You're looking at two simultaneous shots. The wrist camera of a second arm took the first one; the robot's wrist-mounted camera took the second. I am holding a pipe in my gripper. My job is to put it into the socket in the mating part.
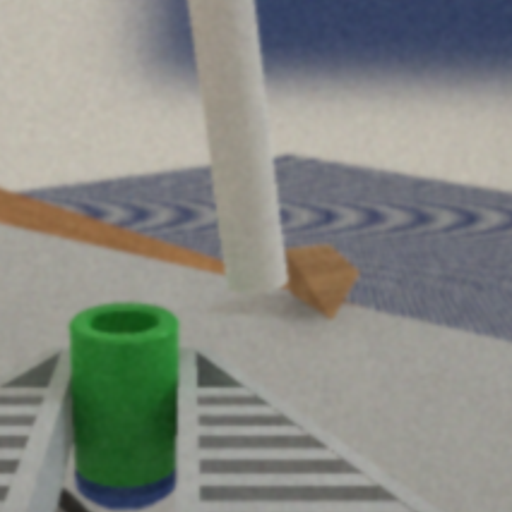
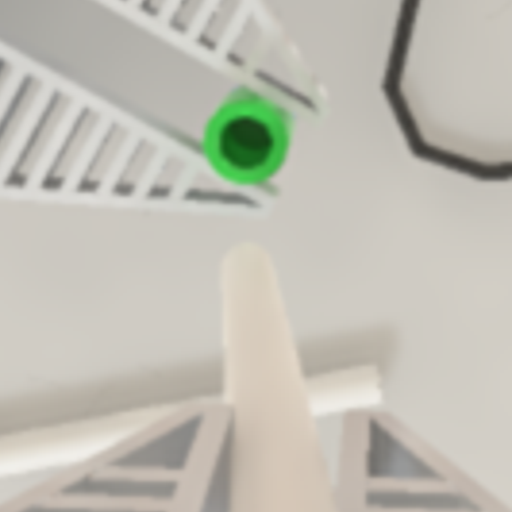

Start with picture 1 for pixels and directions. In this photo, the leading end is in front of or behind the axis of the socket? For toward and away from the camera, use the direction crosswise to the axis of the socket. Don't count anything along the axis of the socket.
Behind
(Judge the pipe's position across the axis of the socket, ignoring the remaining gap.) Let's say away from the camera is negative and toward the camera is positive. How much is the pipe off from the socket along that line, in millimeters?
-10.5 mm
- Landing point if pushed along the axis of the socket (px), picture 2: (247, 266)
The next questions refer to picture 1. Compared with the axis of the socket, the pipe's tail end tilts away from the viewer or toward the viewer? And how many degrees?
Away, 2 deg
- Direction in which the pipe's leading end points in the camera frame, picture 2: [-0.11, -0.12, 0.99]
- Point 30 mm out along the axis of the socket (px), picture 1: (119, 80)
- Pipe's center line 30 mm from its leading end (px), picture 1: (229, 63)
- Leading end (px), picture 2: (246, 268)
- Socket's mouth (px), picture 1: (124, 320)
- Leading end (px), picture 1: (257, 283)
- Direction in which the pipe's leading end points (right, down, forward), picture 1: [0.14, 0.96, 0.23]
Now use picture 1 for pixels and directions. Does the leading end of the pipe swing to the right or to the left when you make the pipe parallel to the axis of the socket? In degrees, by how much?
Left, 8 deg
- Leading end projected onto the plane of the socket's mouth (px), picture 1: (257, 292)
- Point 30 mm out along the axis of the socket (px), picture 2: (228, 179)
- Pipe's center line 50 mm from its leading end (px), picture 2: (255, 327)
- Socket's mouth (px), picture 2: (245, 143)
